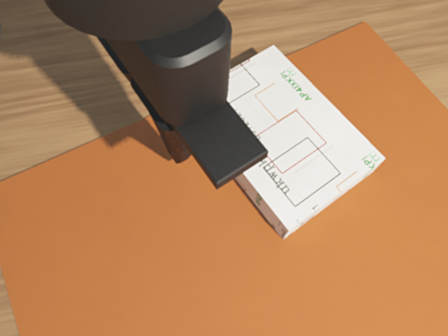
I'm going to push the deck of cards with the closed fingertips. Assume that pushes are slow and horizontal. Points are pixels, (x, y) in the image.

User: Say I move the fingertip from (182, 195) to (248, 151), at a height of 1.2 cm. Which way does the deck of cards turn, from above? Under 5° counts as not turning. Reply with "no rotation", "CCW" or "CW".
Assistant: no rotation
